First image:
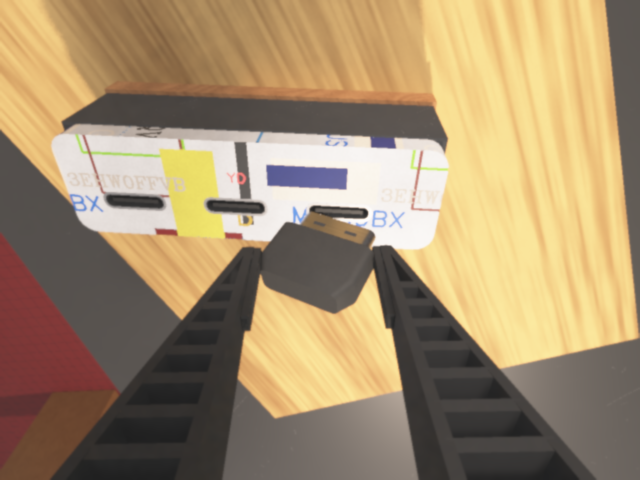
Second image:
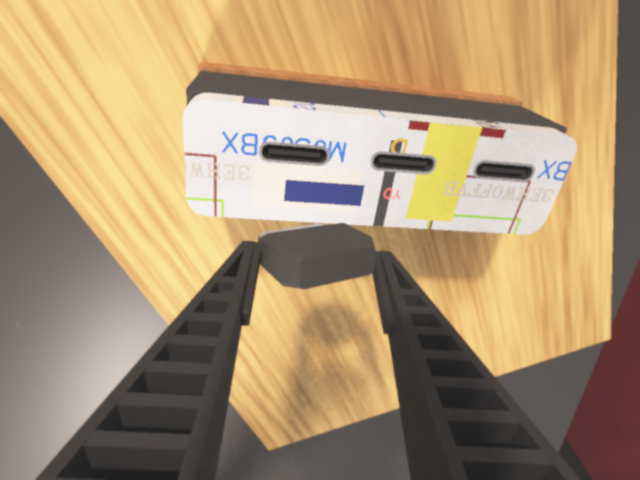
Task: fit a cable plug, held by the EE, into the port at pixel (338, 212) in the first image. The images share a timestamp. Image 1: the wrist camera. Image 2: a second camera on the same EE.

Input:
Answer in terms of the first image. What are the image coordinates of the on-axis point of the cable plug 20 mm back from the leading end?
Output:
(313, 267)
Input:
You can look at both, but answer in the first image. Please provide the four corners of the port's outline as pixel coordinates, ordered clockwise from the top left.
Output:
(309, 204), (369, 207), (368, 220), (309, 216)
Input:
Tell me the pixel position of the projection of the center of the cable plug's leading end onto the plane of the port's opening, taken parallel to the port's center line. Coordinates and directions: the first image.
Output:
(343, 177)
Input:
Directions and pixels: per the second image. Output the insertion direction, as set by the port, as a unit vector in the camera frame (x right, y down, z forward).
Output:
[-0.10, -0.52, 0.85]
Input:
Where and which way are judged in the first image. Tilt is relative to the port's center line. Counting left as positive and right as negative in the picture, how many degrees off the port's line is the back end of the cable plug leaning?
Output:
22.5°
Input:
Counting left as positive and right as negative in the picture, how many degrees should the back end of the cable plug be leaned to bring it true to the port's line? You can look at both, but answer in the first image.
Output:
-22.5°
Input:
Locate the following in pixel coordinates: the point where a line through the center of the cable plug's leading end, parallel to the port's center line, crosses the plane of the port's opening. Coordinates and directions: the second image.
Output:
(288, 192)
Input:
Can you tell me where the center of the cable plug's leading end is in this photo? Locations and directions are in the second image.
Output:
(292, 235)
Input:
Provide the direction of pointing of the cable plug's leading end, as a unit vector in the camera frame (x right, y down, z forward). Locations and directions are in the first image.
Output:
[0.45, -0.67, 0.59]
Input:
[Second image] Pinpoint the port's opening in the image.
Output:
(294, 154)
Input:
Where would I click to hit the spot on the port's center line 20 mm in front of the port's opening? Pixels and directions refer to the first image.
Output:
(337, 239)
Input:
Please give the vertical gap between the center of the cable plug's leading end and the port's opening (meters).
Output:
0.0356
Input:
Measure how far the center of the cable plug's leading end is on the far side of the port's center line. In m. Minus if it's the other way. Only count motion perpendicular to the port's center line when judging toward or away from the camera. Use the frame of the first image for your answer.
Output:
-0.0169
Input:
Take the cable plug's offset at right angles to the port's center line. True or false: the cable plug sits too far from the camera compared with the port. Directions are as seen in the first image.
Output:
False
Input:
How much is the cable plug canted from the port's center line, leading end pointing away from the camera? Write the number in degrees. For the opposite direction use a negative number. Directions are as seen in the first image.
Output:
-13.1
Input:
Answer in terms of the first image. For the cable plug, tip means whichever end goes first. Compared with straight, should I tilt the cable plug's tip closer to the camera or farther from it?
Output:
Farther from the camera.
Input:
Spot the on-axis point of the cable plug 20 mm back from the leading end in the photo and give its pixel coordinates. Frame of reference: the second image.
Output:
(321, 255)
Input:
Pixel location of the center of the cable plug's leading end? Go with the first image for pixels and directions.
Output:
(340, 226)
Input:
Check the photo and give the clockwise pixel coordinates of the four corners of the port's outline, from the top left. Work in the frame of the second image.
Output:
(262, 143), (328, 149), (325, 164), (261, 158)
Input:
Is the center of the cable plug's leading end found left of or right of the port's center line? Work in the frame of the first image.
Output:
right
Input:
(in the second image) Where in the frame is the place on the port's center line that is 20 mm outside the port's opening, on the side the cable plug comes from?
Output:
(297, 173)
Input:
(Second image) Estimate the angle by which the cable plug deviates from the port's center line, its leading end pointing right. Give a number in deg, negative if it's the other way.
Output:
-24.7
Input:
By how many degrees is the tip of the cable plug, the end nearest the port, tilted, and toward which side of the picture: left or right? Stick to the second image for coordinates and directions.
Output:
24.7° to the left
